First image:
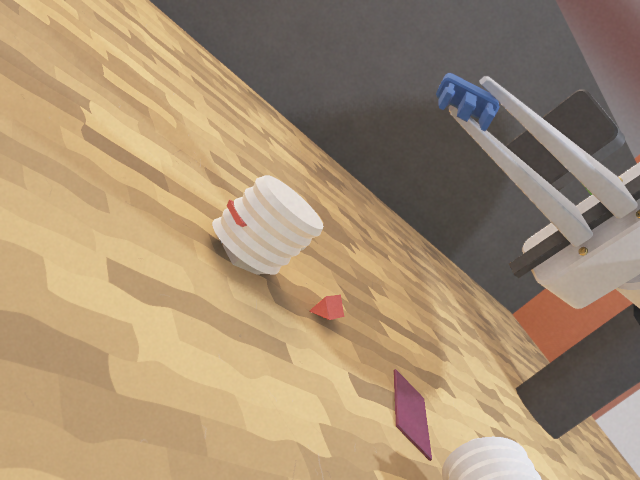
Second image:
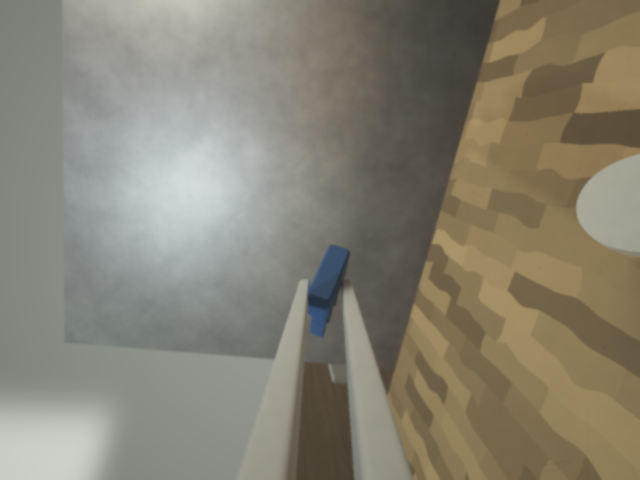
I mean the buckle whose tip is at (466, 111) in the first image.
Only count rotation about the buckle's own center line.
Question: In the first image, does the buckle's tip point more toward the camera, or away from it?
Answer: Toward

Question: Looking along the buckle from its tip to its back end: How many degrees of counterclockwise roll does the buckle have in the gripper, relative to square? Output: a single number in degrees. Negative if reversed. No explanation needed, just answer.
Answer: 20
